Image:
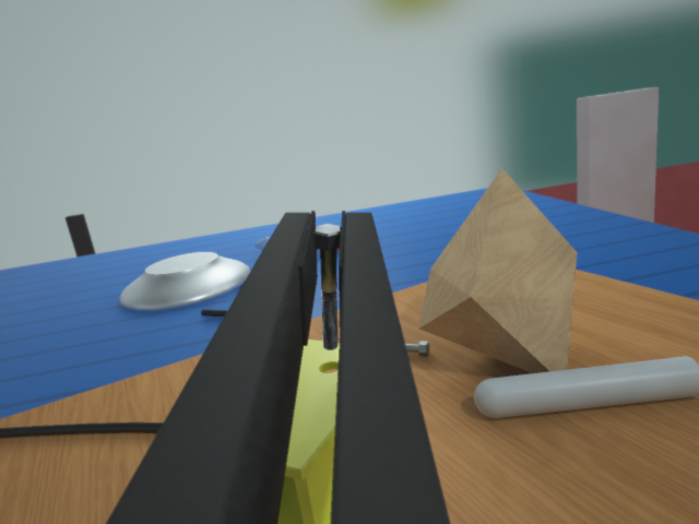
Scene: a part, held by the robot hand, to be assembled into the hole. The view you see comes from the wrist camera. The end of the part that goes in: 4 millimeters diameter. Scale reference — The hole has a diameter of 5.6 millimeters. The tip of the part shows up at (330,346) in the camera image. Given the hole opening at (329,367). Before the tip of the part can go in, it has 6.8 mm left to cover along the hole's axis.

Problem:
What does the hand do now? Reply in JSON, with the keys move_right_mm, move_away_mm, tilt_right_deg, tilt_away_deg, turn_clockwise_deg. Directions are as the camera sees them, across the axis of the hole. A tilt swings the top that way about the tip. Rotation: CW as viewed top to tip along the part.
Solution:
{"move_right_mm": -1.1, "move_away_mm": 1.9, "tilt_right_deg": -7, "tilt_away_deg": 10, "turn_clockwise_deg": 0}
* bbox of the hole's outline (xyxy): [319, 361, 340, 372]
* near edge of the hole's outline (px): (330,372)
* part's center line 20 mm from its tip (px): (329,277)
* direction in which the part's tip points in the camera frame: [0.00, 0.91, 0.42]
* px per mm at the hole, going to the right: 3.8
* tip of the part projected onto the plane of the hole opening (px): (334,369)
